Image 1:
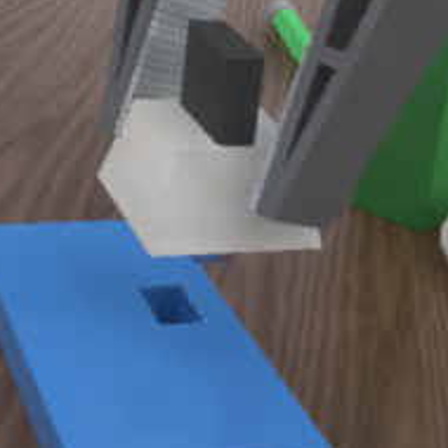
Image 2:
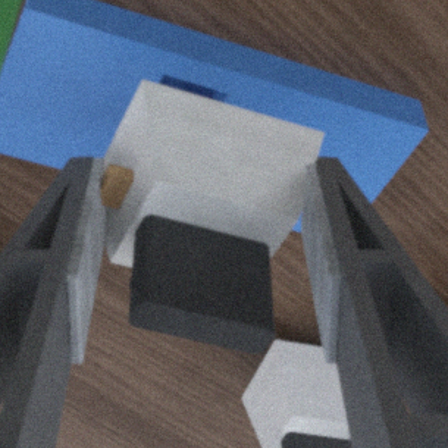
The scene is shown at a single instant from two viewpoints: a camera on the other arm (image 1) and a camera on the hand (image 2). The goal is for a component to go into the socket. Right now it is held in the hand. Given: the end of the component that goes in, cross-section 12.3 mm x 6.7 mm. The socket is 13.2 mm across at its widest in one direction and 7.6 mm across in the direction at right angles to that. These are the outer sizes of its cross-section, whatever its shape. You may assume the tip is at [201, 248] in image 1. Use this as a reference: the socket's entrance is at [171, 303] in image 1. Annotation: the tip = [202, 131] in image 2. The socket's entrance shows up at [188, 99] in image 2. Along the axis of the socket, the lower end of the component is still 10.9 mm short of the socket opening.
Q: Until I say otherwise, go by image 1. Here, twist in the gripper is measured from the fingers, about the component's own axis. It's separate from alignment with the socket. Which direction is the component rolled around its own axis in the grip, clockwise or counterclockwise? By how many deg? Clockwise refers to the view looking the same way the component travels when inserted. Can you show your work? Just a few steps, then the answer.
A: Across its tip, its midline runs from [183, 249] to [219, 247]
Square in the fingers, that would run from [186, 252] to [215, 244]
So it's rolled about 22° clockwise
=> clockwise, 22°
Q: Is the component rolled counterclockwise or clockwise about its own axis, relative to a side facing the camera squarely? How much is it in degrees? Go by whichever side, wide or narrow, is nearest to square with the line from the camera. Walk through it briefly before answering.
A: Across its tip, its midline runs from [183, 249] to [219, 247]
Square to the camera, that would run from [182, 246] to [220, 250]
So it's rolled about 21° counterclockwise
=> counterclockwise, 21°
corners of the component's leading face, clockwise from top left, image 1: [172, 234], [208, 233], [230, 262], [194, 264]
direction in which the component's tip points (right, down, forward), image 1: [-0.12, 0.91, 0.41]
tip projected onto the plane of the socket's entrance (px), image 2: [202, 87]
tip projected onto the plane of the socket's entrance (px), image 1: [194, 306]
